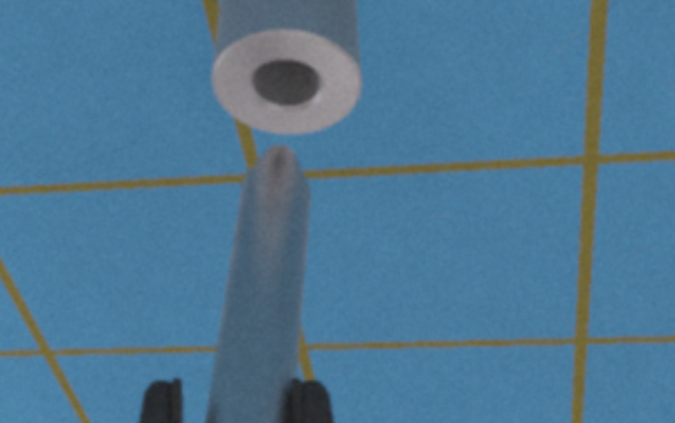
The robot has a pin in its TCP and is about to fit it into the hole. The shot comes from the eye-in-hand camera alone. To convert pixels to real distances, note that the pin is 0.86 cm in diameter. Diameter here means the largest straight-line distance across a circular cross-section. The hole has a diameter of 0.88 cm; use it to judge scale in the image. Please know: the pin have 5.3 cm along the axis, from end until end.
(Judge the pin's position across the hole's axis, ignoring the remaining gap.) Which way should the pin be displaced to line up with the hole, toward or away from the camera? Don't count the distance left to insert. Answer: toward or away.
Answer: toward
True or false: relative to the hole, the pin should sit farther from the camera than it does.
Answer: False
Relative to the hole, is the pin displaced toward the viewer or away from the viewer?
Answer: Away from the viewer
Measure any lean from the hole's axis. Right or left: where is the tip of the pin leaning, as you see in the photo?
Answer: right
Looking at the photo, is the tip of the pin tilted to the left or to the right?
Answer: To the right.
